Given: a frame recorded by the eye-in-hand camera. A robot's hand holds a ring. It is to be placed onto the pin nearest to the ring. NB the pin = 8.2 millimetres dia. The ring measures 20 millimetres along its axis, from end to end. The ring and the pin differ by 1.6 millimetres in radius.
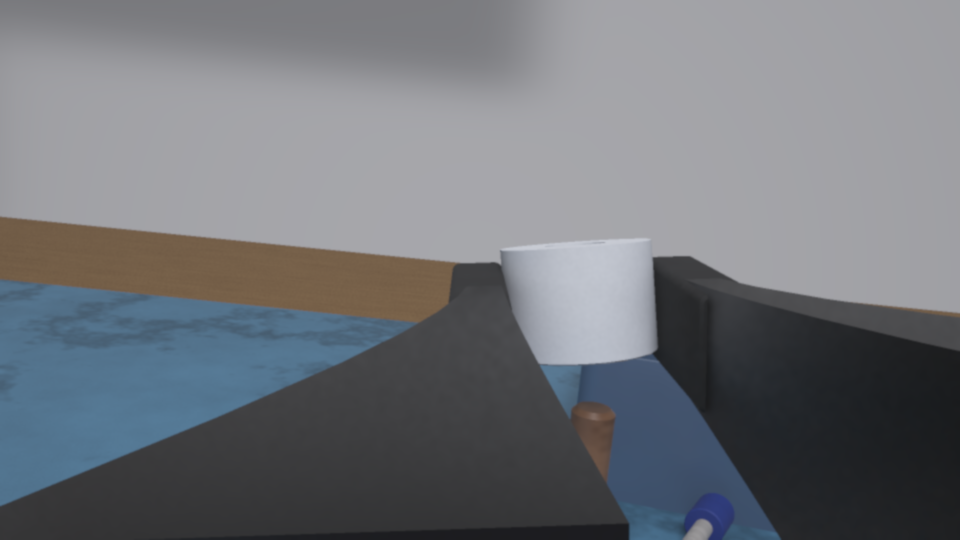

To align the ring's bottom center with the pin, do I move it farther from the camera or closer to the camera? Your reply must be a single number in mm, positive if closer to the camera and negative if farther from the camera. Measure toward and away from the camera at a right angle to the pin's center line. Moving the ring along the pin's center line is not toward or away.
2

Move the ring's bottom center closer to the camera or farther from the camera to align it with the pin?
closer

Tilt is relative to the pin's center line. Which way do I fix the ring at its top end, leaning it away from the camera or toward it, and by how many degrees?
Toward the camera, 4.6°

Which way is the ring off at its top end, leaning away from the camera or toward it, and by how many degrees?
Away from the camera, 4.6°

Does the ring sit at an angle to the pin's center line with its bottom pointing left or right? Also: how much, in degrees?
right, 10.5 degrees

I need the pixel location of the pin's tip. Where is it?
x=594, y=407

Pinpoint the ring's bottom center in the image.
x=581, y=351

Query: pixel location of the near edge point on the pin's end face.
x=593, y=412

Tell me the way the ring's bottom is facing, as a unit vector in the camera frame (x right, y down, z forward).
[0.07, 1.00, 0.06]

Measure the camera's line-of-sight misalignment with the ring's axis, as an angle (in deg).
79.8 degrees

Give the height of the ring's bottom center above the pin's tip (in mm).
10 mm

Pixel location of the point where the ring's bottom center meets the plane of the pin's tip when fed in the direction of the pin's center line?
x=575, y=401
